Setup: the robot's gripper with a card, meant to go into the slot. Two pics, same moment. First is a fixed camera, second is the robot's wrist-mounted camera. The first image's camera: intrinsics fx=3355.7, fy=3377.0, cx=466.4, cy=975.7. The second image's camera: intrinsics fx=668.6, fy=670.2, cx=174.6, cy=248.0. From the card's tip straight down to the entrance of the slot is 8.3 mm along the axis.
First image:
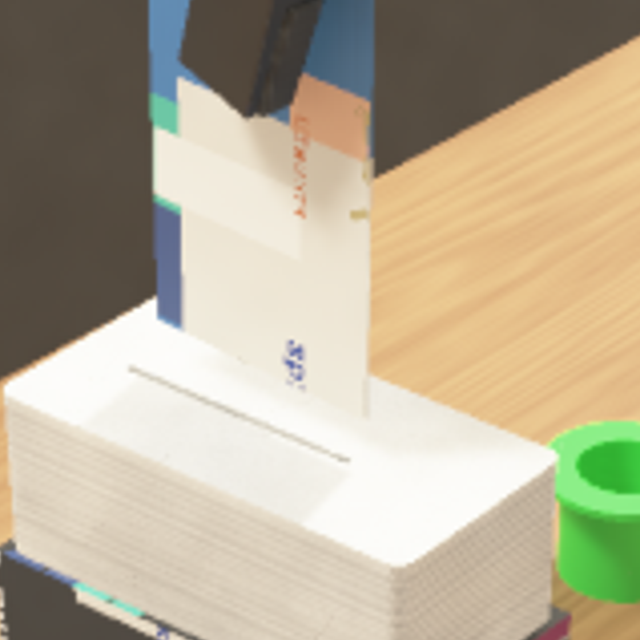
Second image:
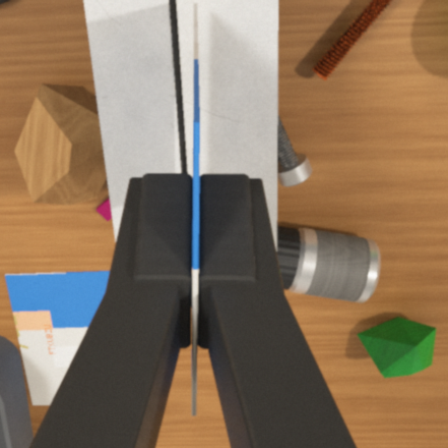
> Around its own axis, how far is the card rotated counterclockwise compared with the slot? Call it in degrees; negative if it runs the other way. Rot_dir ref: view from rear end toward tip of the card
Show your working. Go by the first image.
Across its tip, its midline runs from x=164, y=322 to x=360, y=418
Matched to the slot, that would run from x=158, y=325 to x=366, y=414
So it's rolled about 4° clockwise
Answer: -4
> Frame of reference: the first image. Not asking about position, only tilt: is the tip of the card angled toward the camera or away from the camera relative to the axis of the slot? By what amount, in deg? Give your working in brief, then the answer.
Tip at x=260, y=369
50 mm back along its center line: x=259, y=124
If it were straight, that would be at x=256, y=124
The difference has a component of 0.3 px toward the camera
At about 2.5 px/mm, that's 0.3 / 2.5 = 0.1 mm
Its rear end leans asin(0.1 / 50) = 0° that way
Answer: 0 degrees
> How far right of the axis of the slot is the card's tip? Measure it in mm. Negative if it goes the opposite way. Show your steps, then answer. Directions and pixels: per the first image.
Tip at x=260, y=369, slot at x=237, y=412
Gap along the axis ≈ 8.3 mm
Pushed straight in, it lands at x=261, y=407
Its miss has a component of 23.8 px right
Scale that way ≈ 5.23 px/mm
Offset = 23.8 / 5.23 = 4.6 mm
Answer: 4.6
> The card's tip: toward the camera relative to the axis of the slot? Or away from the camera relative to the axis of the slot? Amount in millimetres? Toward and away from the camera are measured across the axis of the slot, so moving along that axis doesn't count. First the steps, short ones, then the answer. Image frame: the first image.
The first image: tip at x=260, y=369, slot at x=237, y=412
The second image: tip at x=194, y=109, slot at x=178, y=92
Let g be the gap along the axis, d the offset away from the first image's camera, and s the offset to the right in the first image
s ≈ 4.6 mm
In the first image it looks 8.0 mm out along the axis: 0.86 g + 0.51 d = 8.0
In the second image it looks 4.0 mm out along the axis: 0.29 g - 0.72 d + 0.63 s = 4.0
Solving: g = 8.2 mm, d = 1.8 mm
Answer: away, 1.8 mm
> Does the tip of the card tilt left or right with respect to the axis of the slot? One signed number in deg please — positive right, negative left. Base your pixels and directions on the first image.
-1
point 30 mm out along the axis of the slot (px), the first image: x=234, y=270
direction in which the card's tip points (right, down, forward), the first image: [-0.03, 0.77, 0.64]
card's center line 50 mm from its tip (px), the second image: x=194, y=189
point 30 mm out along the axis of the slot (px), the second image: x=175, y=130
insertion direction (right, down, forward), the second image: [0.03, -0.50, 0.87]
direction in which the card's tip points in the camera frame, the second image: [0.02, -0.51, 0.86]
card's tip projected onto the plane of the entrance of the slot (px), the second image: x=194, y=99
